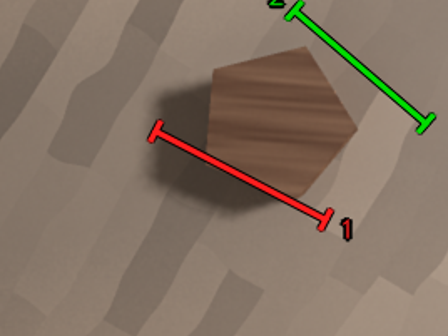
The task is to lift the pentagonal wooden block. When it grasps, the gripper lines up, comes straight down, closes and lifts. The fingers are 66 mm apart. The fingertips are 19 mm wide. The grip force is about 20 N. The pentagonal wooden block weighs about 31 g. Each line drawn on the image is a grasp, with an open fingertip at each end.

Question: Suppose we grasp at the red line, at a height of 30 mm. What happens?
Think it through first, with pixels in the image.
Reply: Open fingertips: (155, 131) and (325, 219)
Way in: clear.
Between the pads: nothing. They close 4 mm short of it.
Answer: The fingers miss it, and close on air.
